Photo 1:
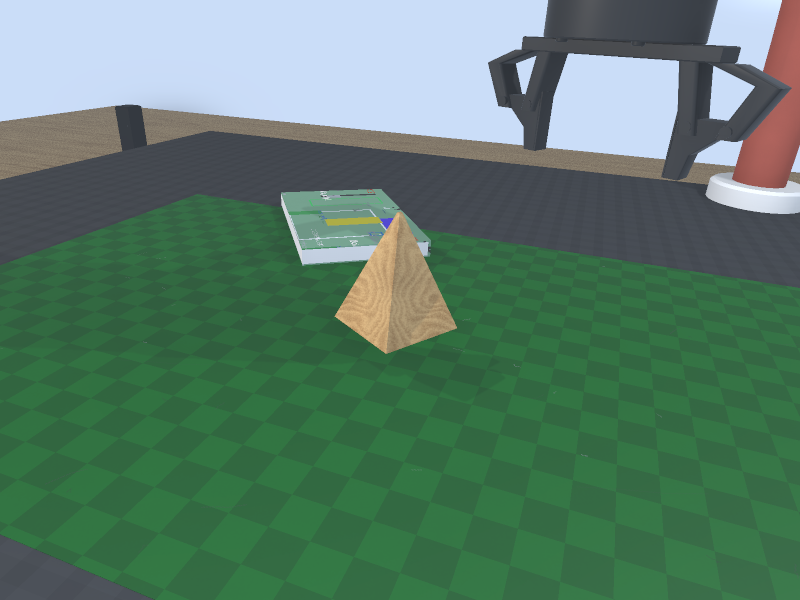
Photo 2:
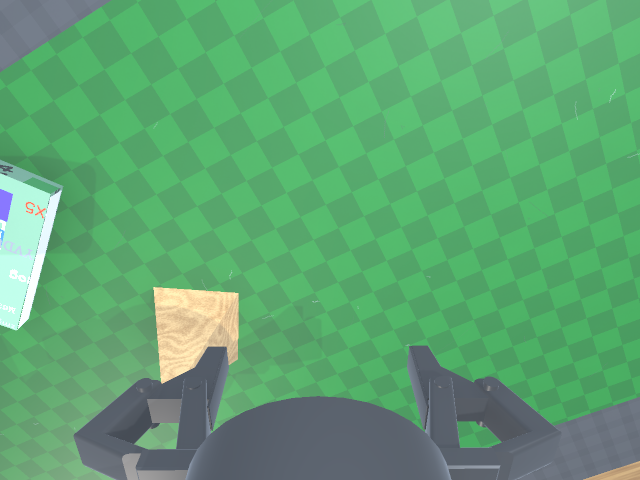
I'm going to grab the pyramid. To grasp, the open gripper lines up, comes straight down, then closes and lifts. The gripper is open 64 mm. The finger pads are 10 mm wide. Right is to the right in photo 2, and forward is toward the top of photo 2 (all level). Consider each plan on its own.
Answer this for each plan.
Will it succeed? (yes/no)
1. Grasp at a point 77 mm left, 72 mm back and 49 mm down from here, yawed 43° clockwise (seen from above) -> no
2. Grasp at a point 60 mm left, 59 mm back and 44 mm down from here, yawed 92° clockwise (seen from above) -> no
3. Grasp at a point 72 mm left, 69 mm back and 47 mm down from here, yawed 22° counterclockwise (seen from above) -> no
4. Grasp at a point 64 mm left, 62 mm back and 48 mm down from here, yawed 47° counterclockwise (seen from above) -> no
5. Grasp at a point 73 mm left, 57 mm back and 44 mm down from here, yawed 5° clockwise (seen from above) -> yes
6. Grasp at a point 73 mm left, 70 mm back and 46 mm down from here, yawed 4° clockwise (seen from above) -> no
